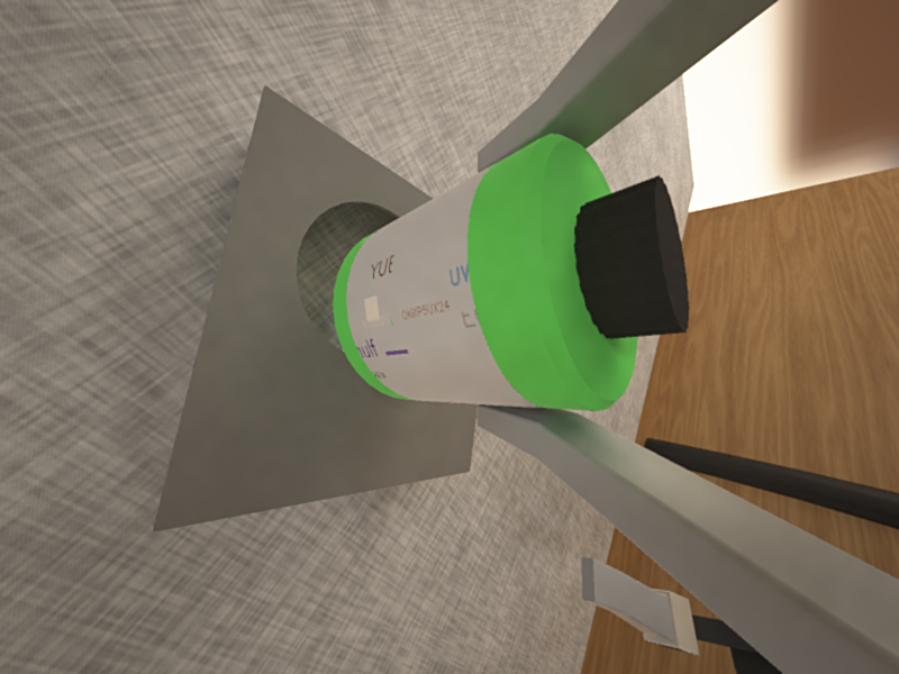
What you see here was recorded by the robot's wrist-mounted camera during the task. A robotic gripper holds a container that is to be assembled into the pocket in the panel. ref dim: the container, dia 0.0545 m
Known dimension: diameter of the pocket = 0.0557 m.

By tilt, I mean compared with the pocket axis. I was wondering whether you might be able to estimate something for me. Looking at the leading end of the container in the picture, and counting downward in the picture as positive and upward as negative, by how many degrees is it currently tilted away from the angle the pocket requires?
+6°

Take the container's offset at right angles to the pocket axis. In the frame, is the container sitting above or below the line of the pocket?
Below

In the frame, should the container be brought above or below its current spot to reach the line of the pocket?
Above

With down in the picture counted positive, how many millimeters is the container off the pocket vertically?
13 mm

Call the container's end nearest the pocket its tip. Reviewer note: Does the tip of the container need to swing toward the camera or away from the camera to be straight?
The tip needs to swing 2° away from the camera.

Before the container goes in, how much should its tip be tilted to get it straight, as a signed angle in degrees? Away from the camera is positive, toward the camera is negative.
+2°

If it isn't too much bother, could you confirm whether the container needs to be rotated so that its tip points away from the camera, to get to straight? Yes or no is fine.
Yes
